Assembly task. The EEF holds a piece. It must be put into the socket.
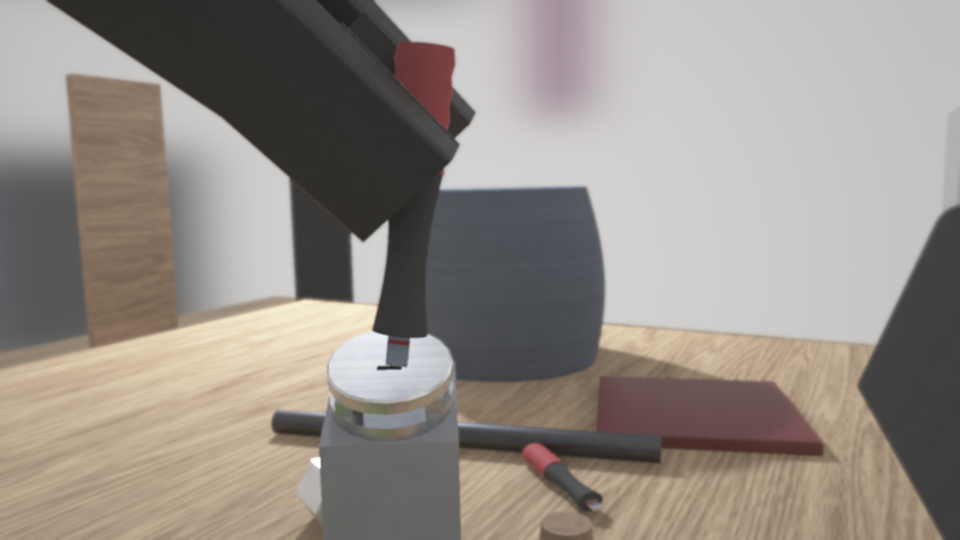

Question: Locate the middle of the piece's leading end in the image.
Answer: (396,365)
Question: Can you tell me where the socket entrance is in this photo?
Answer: (389,367)
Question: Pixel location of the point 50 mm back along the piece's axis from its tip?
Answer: (424,65)
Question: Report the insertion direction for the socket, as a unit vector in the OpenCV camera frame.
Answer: [0.00, 0.89, 0.45]
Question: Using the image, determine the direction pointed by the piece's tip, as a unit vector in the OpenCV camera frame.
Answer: [-0.10, 0.99, 0.12]
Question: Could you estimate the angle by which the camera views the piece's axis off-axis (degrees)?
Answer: 75°
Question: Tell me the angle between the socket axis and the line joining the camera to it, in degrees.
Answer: 56°
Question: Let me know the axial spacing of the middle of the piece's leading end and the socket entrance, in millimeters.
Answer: 2.7 mm
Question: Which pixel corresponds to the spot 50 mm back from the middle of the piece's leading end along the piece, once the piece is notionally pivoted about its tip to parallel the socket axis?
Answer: (377,66)
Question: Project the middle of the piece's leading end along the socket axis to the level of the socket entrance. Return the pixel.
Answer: (397,378)
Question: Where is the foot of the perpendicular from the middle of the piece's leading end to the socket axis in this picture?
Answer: (388,355)
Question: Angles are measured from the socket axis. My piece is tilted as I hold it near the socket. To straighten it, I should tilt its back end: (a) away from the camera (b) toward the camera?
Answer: b
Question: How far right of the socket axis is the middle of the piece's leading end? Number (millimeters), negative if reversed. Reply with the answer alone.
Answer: 1.3
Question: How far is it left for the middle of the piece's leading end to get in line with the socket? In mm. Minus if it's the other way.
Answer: 1.3
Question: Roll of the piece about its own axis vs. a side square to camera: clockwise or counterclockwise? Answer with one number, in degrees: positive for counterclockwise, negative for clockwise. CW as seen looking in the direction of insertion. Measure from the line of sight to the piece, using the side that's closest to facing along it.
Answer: -11
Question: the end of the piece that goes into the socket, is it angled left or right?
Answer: left
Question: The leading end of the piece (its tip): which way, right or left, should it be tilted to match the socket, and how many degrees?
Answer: Right, 9°
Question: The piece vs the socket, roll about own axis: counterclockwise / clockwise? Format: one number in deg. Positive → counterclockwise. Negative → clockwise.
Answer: -10
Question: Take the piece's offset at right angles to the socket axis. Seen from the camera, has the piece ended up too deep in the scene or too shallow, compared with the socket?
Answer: Too shallow
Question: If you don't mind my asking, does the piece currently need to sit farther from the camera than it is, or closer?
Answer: farther
